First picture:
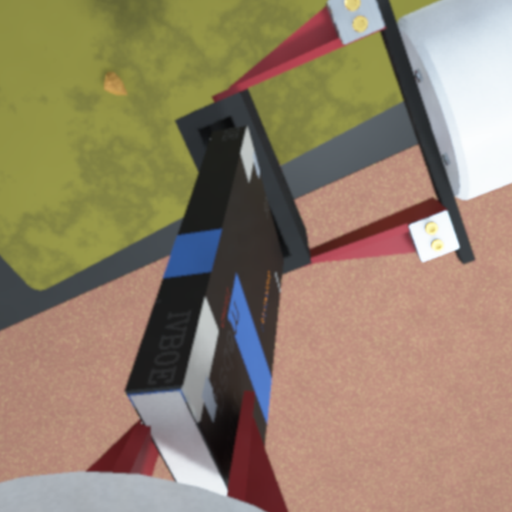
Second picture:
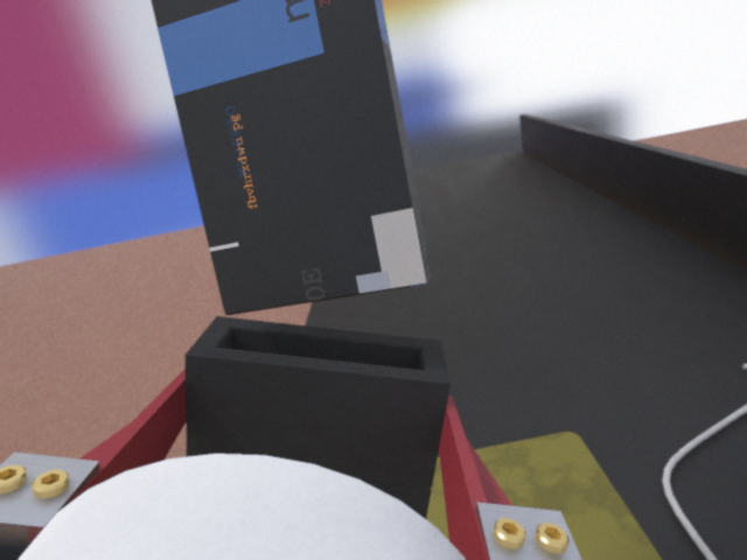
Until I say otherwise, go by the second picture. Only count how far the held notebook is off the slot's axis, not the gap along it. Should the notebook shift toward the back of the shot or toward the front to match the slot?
Toward the back

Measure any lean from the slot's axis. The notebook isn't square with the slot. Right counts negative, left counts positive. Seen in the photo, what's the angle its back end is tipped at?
16°

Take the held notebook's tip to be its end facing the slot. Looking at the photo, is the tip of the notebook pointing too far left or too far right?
It's pointing too far right.

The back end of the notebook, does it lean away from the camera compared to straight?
Yes

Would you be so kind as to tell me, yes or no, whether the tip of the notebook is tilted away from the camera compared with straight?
No

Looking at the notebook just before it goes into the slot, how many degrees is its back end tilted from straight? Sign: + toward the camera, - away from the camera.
-13°
